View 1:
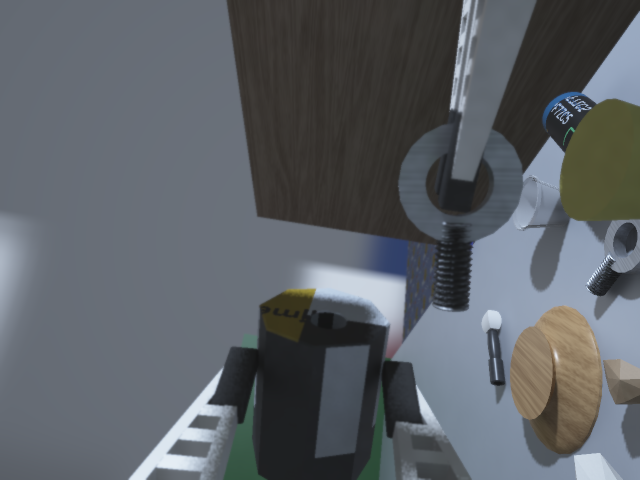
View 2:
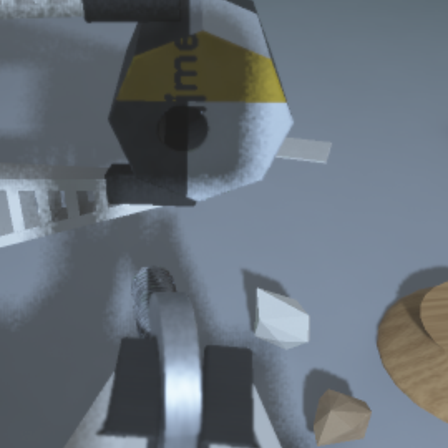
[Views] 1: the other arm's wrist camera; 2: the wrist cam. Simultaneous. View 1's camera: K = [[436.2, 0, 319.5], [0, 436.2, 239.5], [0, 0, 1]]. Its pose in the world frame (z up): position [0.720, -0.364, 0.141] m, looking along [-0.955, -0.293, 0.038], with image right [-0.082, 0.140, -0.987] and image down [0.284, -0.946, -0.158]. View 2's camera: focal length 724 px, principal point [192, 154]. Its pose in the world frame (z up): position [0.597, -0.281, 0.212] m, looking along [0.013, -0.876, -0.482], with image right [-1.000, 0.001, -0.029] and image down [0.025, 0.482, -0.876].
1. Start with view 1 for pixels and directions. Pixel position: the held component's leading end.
[450, 307]
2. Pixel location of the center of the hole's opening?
[328, 319]
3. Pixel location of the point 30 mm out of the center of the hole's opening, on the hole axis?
[338, 223]
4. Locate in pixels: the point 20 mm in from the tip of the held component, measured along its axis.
[454, 234]
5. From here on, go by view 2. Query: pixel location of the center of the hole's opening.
[183, 129]
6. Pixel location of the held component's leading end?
[152, 283]
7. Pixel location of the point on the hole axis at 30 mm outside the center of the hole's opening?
[181, 195]
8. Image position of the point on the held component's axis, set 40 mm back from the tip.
[176, 400]
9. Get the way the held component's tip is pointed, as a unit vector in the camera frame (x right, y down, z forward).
[-0.16, -0.35, 0.92]
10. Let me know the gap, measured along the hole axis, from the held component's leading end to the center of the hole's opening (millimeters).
12.1 mm
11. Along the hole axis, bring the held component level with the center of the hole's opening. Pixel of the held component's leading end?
[154, 253]
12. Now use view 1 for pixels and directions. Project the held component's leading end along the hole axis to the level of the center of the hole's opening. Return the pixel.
[442, 346]
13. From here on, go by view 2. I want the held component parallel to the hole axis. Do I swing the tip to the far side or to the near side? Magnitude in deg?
Near side, 5.5 degrees
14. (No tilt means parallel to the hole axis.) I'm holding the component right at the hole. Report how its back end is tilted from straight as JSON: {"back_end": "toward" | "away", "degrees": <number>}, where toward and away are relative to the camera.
{"back_end": "toward", "degrees": 5.5}
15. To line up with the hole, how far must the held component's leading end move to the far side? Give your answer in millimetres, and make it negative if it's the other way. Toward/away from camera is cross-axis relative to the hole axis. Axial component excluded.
-33.3
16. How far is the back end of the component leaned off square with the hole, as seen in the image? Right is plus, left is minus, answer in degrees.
8.7°
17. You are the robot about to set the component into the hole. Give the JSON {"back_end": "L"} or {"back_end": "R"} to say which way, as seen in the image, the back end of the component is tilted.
{"back_end": "R"}
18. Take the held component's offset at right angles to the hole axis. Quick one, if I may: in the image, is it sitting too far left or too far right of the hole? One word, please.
left
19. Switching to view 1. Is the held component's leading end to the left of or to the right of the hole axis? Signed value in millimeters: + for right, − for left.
33.4
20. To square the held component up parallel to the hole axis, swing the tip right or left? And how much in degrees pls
Left, 5.7 degrees
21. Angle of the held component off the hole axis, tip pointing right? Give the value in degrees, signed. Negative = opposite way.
5.7
